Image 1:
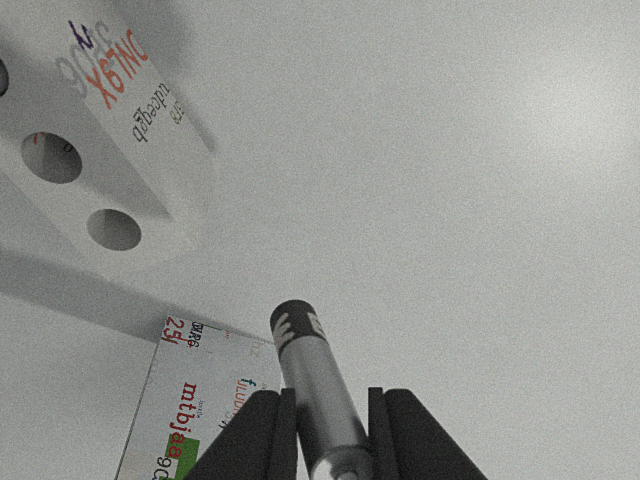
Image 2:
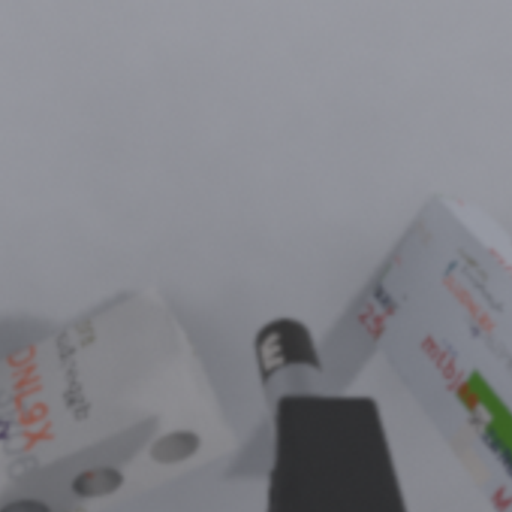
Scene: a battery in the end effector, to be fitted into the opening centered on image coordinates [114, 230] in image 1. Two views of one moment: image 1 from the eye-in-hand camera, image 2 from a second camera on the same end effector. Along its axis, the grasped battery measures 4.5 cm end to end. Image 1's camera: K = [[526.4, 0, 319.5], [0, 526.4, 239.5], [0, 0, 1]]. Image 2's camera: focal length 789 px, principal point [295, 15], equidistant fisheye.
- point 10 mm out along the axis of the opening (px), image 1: [98, 261]
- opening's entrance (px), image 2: [175, 447]
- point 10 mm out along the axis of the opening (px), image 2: [189, 483]
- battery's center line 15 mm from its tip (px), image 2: [295, 388]
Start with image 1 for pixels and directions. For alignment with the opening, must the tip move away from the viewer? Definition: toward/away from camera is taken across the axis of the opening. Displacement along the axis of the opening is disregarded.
no
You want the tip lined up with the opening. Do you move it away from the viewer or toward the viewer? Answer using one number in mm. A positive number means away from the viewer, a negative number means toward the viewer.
-5.0
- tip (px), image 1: [292, 319]
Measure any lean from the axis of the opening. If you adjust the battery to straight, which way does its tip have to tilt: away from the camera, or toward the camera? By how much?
Toward the camera, 19 degrees
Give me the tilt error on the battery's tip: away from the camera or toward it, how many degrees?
Away from the camera, 19°
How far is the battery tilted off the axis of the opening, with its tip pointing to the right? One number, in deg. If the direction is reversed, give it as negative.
-7
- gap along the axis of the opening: 9.2 mm
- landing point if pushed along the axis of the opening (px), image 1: [294, 290]
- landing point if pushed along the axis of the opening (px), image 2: [264, 308]
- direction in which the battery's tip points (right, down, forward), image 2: [-0.15, -0.16, 0.98]
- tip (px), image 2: [282, 341]
